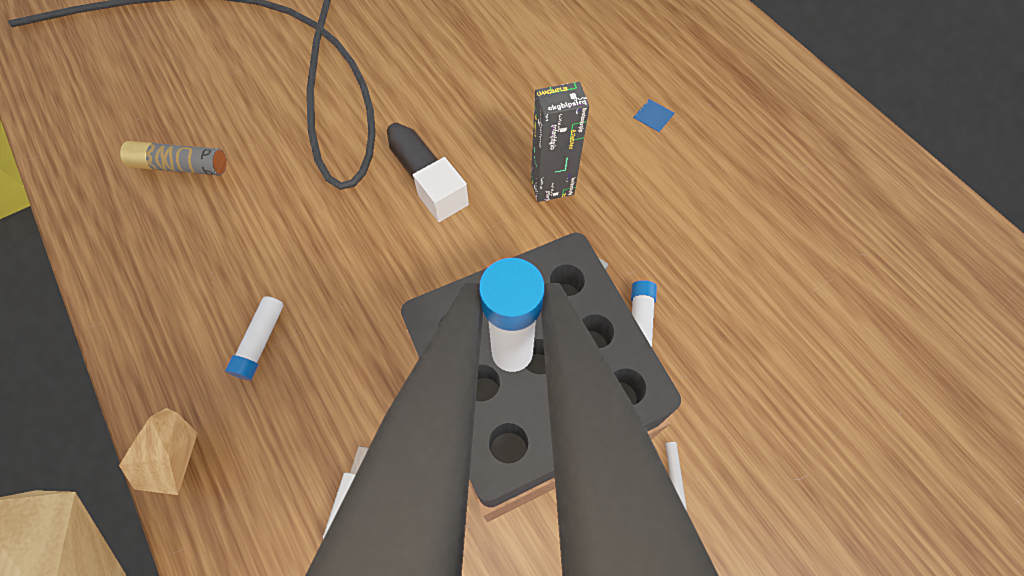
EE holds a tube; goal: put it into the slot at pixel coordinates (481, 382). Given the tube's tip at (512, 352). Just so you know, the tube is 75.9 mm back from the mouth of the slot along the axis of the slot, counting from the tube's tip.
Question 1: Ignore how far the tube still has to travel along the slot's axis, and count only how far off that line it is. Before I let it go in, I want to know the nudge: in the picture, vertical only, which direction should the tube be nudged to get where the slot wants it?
Up

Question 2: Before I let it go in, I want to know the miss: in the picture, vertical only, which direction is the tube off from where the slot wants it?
Down

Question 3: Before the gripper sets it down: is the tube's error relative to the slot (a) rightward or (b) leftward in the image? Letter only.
a
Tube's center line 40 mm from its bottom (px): (512, 302)
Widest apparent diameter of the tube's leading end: 36 px
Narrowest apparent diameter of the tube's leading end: 35 px
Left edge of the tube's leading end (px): (494, 352)
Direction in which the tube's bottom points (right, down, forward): [0.00, 0.42, 0.91]
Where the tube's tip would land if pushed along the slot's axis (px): (512, 408)
